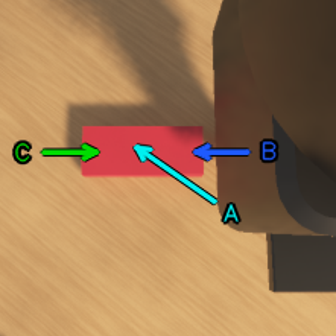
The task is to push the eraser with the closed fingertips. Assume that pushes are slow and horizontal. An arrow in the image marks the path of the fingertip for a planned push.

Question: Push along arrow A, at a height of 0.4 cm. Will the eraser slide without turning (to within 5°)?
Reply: No.
